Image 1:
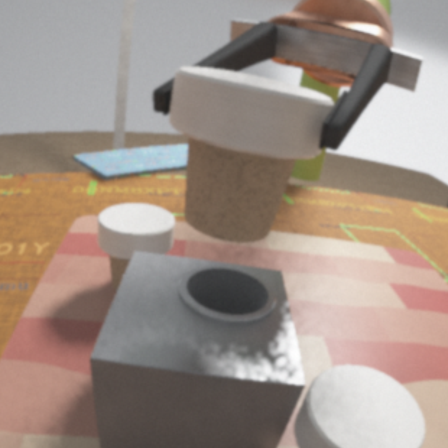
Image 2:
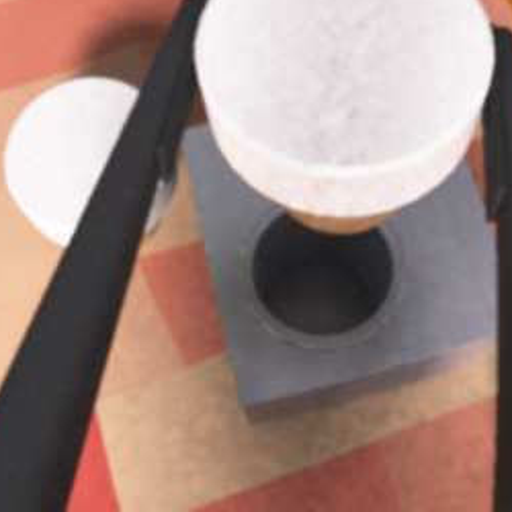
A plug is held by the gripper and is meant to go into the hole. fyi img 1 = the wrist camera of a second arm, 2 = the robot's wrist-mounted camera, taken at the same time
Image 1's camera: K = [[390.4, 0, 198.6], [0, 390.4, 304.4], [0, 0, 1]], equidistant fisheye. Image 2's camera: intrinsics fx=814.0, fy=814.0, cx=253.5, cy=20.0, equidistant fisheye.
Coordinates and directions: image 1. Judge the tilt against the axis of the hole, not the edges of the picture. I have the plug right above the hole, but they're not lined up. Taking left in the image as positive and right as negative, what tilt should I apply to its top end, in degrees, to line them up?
2°
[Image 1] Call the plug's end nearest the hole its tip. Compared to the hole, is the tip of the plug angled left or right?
Left.
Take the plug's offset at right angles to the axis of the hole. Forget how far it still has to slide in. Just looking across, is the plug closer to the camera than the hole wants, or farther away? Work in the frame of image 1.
closer
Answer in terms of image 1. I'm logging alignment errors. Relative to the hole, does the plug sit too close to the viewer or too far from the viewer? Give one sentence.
It sits too close to the viewer.
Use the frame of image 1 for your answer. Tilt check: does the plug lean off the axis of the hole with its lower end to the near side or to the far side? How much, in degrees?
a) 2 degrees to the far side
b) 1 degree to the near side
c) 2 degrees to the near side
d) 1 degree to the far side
a
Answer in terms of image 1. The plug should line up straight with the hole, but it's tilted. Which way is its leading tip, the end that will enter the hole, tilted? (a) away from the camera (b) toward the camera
a
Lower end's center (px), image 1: (227, 220)
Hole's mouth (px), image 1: (228, 289)
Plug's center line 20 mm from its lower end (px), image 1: (239, 160)
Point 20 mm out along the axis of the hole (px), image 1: (236, 242)
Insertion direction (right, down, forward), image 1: [-0.12, 0.81, 0.58]
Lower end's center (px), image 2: (341, 166)
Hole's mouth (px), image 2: (322, 267)
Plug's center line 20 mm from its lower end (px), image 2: (343, 116)
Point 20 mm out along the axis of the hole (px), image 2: (326, 239)
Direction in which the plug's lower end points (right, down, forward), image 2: [0.08, 0.58, 0.81]
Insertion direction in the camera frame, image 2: [0.04, 0.55, 0.83]
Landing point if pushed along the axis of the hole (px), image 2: (333, 221)
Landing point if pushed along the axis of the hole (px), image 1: (213, 302)
